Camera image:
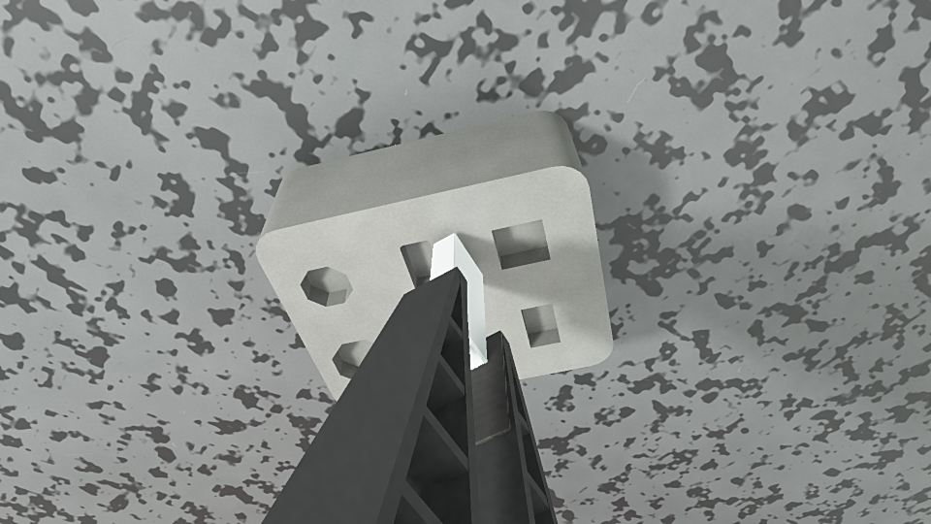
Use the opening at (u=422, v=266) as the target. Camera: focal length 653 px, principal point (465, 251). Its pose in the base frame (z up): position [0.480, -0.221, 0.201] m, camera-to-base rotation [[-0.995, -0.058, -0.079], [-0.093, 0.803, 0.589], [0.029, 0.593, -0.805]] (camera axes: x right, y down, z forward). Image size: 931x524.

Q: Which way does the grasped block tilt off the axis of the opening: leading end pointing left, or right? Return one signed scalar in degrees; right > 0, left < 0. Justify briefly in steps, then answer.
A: Leading end at (458, 259)
10 mm back along its center line: (458, 275)
If it were straight, that would be at (459, 279)
The difference has a component of 1.1 px left
At about 3.43 px/mm, that's 1.1 / 3.43 = 0.3 mm
Its back end leans asin(0.3 / 10) = 2° that way, so its leading end points right
Answer: 2
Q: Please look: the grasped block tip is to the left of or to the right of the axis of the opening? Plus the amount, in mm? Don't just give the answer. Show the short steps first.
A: Leading end at (458, 259), opening at (422, 266)
Gap along the axis ≈ 2.7 mm
Pushed straight in, it lands at (458, 254)
Its miss has a component of 35.9 px right
Scale that way ≈ 3.23 px/mm
Offset = 35.9 / 3.23 = 11.1 mm
Answer: 11.1 mm right
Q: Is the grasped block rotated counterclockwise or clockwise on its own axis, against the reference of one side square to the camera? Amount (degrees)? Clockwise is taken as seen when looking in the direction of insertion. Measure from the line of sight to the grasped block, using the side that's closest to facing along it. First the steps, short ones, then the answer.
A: Across its leading end, its midline runs from (449, 264) to (467, 254)
Square to the camera, that would run from (447, 259) to (469, 259)
So it's rolled about 32° counterclockwise
Answer: 32 degrees counterclockwise
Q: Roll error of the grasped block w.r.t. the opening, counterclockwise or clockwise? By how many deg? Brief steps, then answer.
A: Across its leading end, its midline runs from (449, 264) to (467, 254)
Matched to the opening, that would run from (447, 261) to (469, 256)
So it's rolled about 17° counterclockwise
Answer: 17 degrees counterclockwise
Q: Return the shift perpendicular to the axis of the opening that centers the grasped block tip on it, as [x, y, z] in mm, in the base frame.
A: [10.7, 5.7, 0.0]
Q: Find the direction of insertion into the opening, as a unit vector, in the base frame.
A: [0.00, 0.00, -1.00]
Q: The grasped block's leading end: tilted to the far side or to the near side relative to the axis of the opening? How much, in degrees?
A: 10 degrees to the far side
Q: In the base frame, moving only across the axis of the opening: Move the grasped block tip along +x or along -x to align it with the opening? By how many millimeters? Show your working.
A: Move right ≈ -11.1 mm, along [-1.00, -0.07, 0.00]
Move to the far side ≈ 4.9 mm, along [-0.07, 1.00, 0.00]
x: -11.1 × -1.0 + 4.9 × -0.07 = 10.8 mm
Answer: 10.8 mm +x
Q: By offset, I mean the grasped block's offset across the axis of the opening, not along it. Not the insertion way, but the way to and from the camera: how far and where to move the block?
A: 4.9 mm farther from the camera
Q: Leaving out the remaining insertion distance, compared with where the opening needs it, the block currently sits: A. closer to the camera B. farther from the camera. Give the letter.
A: A
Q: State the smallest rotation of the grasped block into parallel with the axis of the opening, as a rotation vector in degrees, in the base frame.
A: [-10, -3, 0]
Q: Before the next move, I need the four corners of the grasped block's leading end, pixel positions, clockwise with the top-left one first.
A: (435, 244), (454, 233), (481, 274), (462, 283)
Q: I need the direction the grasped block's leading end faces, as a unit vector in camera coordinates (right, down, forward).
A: [0.00, -0.45, 0.89]
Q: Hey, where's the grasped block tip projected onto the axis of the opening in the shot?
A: (422, 271)
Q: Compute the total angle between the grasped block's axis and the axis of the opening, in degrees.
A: 10
